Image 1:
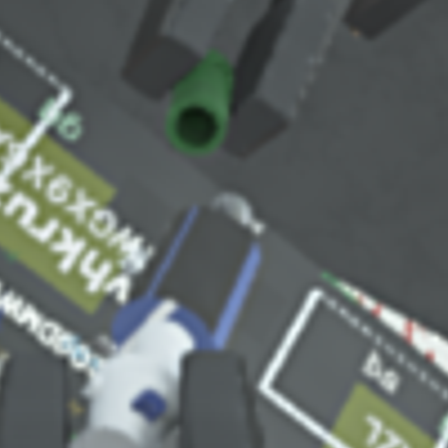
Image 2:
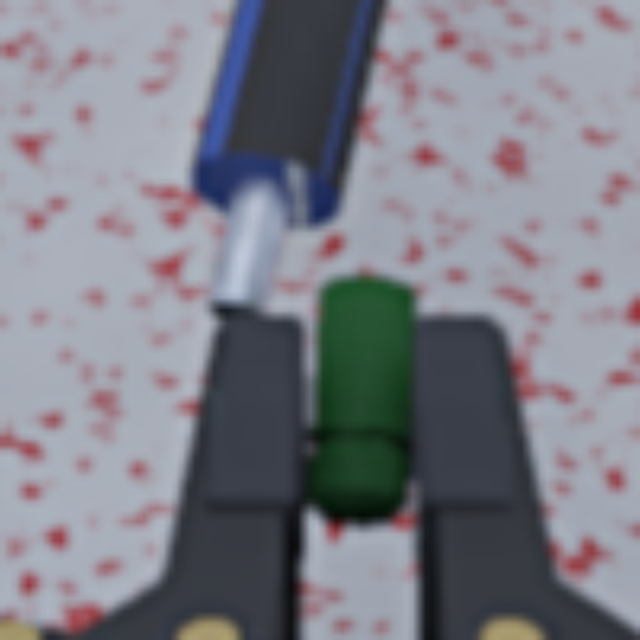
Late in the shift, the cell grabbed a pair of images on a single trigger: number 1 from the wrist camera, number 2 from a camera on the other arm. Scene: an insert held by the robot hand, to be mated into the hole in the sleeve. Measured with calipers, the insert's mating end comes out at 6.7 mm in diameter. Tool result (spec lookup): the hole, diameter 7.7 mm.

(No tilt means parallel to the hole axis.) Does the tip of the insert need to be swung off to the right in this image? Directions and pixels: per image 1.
No.

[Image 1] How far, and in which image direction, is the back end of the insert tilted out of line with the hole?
9° to the left

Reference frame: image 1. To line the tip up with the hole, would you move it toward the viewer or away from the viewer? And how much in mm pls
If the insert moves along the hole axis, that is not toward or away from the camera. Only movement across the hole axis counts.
toward, 14.2 mm

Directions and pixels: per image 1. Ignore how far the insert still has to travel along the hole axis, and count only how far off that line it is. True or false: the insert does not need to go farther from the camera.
True
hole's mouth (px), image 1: (195, 127)
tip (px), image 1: (231, 209)
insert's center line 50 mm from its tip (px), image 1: (157, 360)
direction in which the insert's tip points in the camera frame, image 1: [0.27, -0.62, 0.74]
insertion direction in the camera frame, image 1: [0.10, -0.64, 0.76]
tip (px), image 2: (234, 313)
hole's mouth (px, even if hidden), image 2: (367, 294)
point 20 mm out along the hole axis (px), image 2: (376, 121)
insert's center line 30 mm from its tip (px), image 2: (291, 84)
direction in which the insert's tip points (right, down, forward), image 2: [-0.19, 0.90, -0.40]
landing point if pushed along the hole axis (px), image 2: (234, 319)
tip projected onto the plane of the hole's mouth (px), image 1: (231, 207)
